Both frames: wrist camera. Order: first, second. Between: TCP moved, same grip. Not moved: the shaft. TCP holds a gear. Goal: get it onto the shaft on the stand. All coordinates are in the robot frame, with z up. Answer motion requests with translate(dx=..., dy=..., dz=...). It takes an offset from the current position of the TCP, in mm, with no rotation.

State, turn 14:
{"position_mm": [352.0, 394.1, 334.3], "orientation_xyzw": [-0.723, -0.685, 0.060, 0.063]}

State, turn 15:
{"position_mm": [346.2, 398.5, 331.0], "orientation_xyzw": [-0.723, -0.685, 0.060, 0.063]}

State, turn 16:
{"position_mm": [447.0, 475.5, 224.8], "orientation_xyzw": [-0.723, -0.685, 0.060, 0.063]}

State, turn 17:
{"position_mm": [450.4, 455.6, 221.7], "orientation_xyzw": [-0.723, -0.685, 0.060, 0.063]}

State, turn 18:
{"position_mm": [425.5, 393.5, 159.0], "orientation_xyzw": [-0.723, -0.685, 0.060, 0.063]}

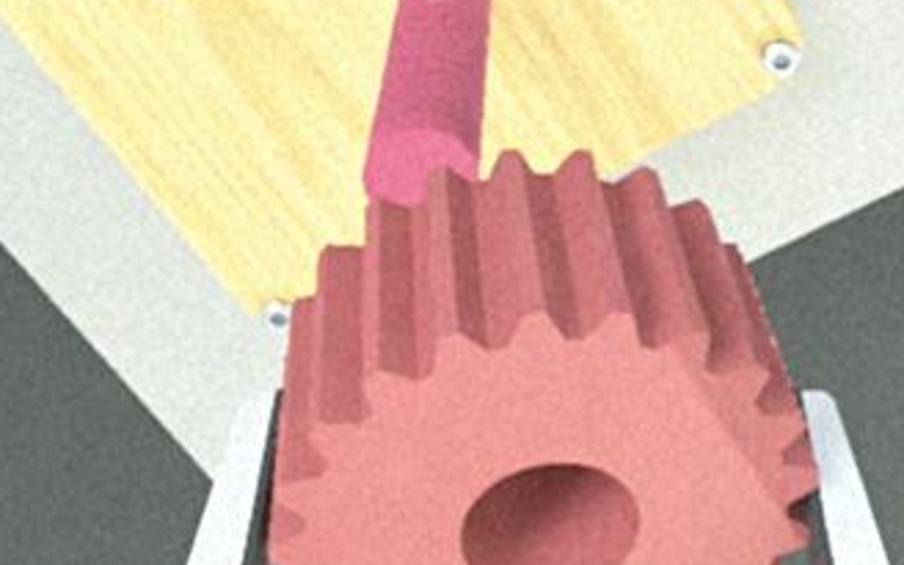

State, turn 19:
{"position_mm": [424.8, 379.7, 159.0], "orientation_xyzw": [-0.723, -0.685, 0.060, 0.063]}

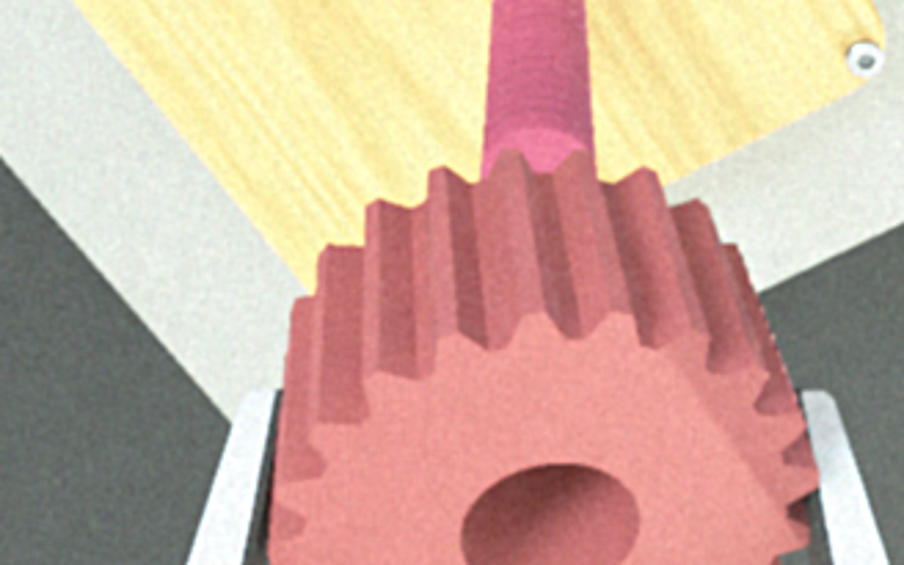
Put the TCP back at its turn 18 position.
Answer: translate(dx=0.7, dy=13.8, dz=0.0)
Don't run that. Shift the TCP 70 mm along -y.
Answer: translate(dx=0.0, dy=-70.0, dz=0.0)
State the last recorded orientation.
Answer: [-0.723, -0.685, 0.060, 0.063]
